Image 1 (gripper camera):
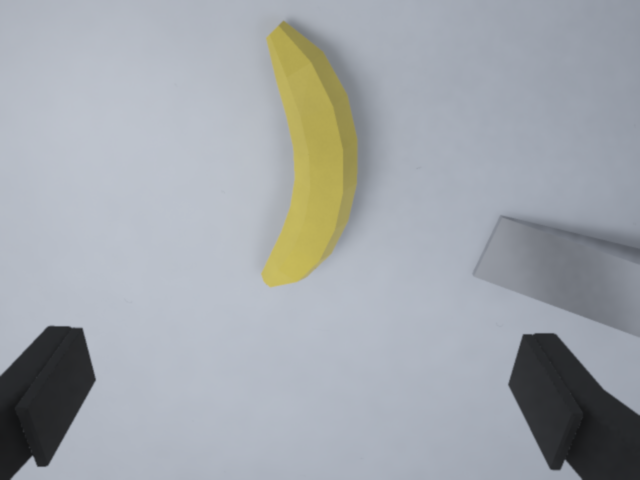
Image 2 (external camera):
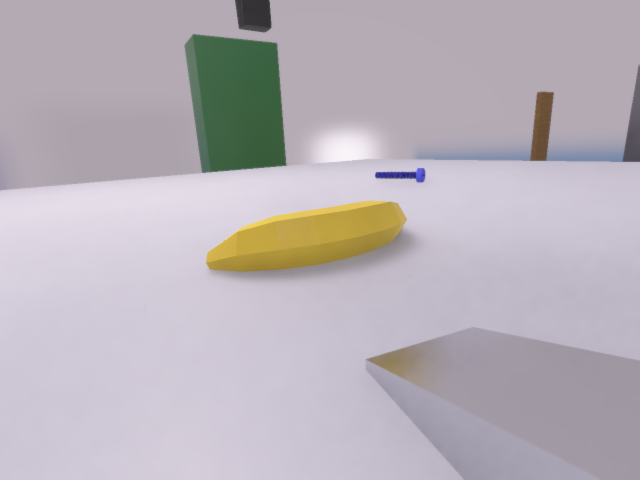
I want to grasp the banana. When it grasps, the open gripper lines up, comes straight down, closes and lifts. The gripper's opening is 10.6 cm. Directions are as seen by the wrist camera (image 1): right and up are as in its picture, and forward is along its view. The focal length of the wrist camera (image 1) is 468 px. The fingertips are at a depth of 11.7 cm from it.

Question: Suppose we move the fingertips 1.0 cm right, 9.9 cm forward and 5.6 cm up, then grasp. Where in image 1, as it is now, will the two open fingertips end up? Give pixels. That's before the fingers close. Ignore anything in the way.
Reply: (218, 179) and (447, 184)

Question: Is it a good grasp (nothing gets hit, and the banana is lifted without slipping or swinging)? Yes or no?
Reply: Yes
